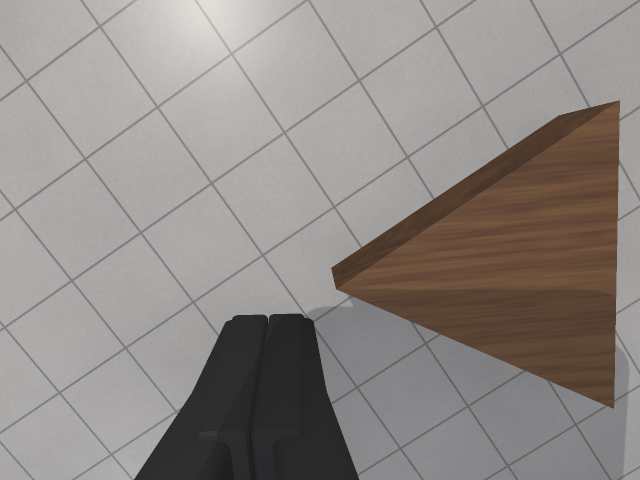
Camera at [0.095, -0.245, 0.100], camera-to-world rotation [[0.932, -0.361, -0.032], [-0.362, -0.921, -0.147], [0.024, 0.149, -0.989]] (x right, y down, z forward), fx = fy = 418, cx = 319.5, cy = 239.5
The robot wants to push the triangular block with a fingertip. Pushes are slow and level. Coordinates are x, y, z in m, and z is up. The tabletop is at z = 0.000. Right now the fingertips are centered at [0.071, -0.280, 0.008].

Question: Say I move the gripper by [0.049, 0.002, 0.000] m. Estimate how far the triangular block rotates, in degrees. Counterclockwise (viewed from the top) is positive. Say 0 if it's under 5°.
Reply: -30

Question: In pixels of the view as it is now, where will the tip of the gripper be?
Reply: [469, 273]

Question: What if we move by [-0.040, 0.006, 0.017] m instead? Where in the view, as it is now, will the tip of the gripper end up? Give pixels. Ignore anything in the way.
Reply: [62, 437]

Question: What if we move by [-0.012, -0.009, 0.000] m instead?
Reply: [237, 410]
